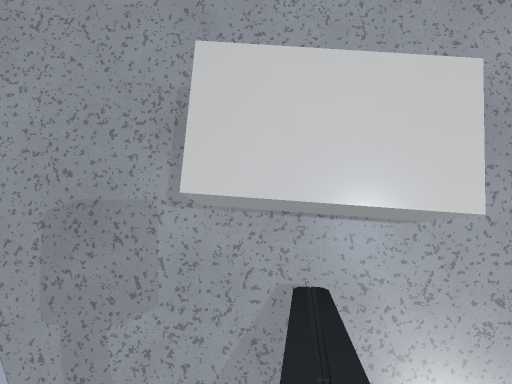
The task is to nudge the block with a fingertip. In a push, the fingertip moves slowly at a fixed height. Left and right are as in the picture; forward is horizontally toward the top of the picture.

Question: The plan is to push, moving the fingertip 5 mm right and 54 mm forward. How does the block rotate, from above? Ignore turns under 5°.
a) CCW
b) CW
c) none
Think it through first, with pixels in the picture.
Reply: The push goes from [309, 291] to [319, 159].
In the picture, it goes mostly up.
The center of mass is at [322, 141]. Projected to the push's height, it's at [319, 147].
The push's line passes through the center of mass.
Pushing up, through the center of mass, slides it with almost no turn.
Answer: c

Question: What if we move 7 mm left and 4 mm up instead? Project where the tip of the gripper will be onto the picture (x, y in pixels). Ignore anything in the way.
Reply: [293, 293]

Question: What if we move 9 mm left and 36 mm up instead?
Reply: [295, 310]

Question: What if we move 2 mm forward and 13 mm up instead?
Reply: [314, 291]

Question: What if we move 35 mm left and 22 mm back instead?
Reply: [222, 348]

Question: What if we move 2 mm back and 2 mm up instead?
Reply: [310, 298]
